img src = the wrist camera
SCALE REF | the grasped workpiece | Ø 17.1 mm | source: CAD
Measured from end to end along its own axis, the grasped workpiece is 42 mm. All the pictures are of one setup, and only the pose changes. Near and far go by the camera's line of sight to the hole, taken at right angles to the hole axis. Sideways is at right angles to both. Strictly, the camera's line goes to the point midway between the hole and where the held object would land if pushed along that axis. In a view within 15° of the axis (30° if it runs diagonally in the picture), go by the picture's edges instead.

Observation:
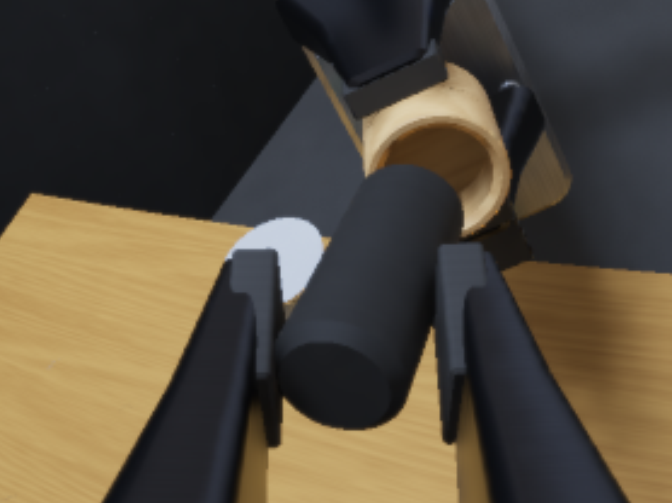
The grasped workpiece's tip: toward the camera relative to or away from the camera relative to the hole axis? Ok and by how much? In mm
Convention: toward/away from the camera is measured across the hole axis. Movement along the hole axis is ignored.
1.6 mm toward

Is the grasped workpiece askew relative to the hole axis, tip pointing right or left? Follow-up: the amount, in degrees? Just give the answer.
16 degrees right

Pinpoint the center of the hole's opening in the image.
[438, 181]

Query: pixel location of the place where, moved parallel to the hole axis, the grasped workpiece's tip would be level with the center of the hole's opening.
[406, 177]

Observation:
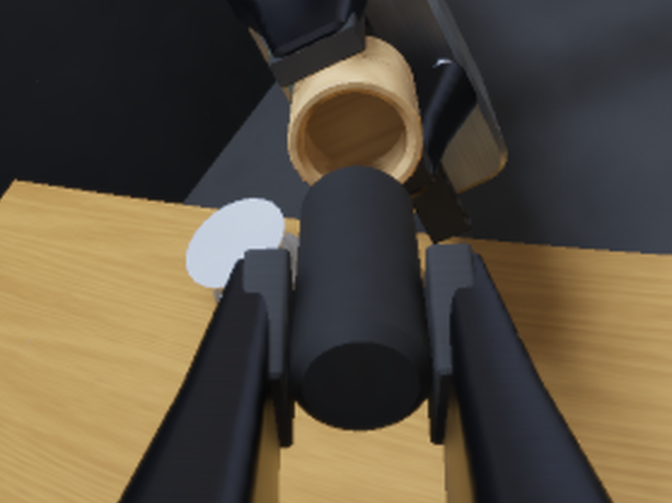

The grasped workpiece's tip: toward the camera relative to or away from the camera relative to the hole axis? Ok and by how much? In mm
0.0 mm

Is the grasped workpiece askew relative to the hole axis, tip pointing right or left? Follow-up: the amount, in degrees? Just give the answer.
0 degrees

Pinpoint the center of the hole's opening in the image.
[355, 143]

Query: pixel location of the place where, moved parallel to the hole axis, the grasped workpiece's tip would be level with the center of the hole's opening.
[355, 143]

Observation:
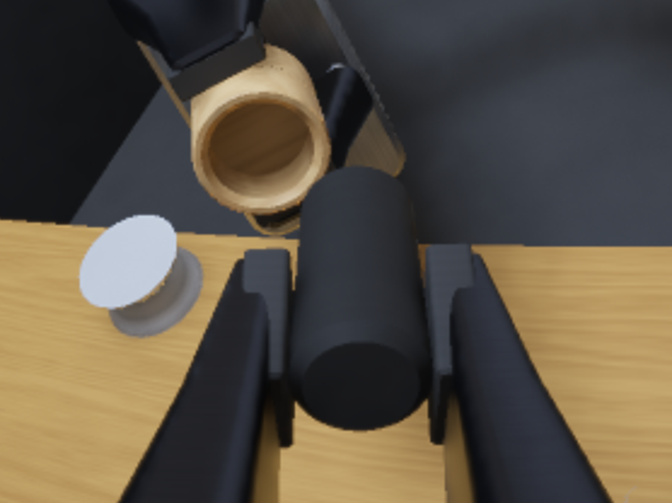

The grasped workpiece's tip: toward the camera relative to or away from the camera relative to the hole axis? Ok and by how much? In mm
2.8 mm away

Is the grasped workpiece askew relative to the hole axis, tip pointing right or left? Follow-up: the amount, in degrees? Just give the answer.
8 degrees right

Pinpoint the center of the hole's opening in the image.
[261, 154]

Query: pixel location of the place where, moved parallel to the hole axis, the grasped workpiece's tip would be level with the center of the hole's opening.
[337, 151]

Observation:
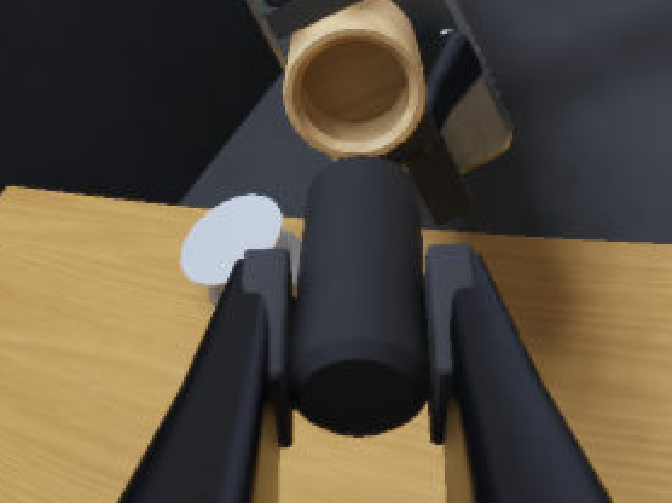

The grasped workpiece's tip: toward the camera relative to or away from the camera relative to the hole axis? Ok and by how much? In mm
9.5 mm away

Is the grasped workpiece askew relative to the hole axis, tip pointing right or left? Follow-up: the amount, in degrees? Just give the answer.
2 degrees right

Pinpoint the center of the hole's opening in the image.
[354, 95]

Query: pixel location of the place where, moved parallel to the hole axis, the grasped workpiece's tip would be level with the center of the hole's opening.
[361, 147]

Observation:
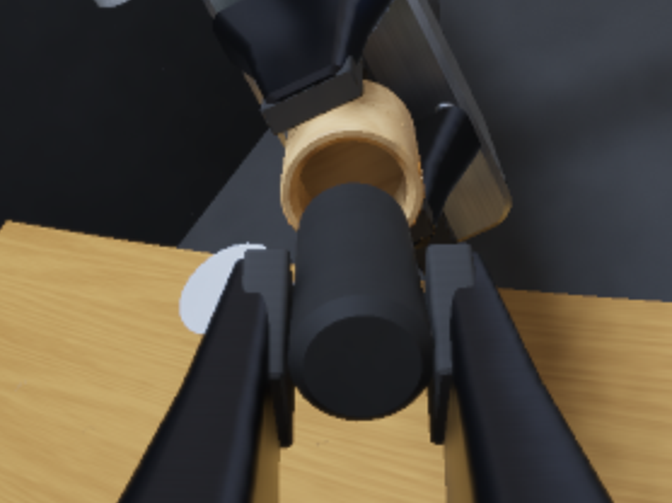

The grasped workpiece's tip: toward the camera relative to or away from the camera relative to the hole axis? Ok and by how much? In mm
0.3 mm away

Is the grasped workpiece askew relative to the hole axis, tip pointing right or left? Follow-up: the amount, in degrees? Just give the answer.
1 degree left

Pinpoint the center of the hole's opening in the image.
[352, 194]

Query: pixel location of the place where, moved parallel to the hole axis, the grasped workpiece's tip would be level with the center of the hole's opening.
[352, 196]

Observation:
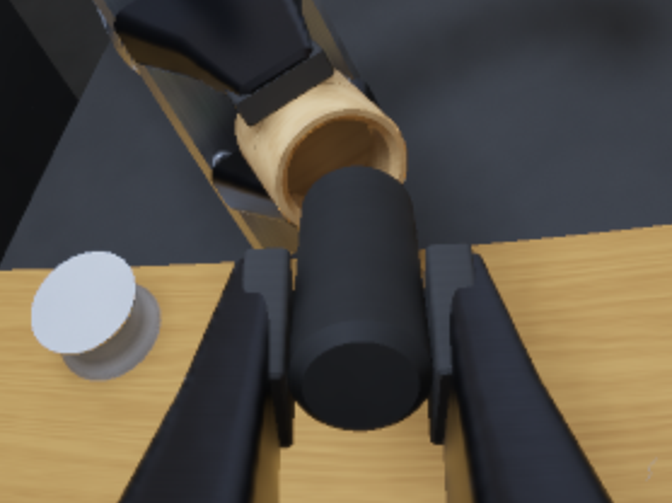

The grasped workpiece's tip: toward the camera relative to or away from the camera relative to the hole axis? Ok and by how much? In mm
1.4 mm toward

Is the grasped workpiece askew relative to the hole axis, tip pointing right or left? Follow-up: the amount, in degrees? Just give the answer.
17 degrees right

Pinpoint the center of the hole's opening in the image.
[342, 174]

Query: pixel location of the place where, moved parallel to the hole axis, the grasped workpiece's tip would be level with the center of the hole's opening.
[329, 175]
